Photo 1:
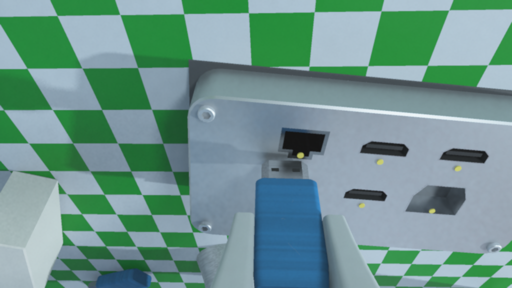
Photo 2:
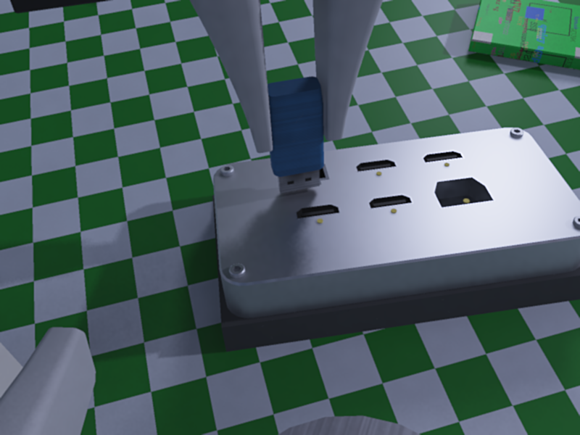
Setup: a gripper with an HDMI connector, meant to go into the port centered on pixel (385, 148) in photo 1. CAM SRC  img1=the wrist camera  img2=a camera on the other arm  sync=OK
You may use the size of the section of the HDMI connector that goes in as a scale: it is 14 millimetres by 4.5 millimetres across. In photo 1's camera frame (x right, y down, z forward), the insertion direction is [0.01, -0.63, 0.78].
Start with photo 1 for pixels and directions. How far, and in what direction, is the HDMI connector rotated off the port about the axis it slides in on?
4 degrees counterclockwise
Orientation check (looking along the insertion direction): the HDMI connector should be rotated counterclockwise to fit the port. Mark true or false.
False
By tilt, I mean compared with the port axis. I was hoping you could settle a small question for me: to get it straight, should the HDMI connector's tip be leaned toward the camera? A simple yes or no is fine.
No
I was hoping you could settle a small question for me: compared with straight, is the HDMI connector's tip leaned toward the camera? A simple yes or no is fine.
Yes
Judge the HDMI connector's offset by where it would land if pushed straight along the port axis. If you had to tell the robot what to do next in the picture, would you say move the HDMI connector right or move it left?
I'd say move it right.
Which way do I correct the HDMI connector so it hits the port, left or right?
right
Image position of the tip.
(284,165)
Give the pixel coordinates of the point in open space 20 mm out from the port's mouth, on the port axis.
(405,198)
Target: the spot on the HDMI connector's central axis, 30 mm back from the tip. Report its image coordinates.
(289,251)
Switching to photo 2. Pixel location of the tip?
(298,185)
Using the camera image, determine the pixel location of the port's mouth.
(375,165)
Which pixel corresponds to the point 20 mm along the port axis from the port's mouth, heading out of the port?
(377,119)
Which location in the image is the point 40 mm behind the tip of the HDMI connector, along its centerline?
(293,88)
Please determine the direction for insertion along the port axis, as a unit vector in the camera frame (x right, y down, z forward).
[0.06, 0.73, 0.68]
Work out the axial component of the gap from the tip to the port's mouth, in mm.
2 mm
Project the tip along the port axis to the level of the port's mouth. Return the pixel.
(298,190)
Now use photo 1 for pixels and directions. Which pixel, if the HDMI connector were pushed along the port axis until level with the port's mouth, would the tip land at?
(284,160)
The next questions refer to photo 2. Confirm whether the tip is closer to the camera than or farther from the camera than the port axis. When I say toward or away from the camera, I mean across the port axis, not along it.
closer
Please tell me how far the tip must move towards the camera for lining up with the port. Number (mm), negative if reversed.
-14
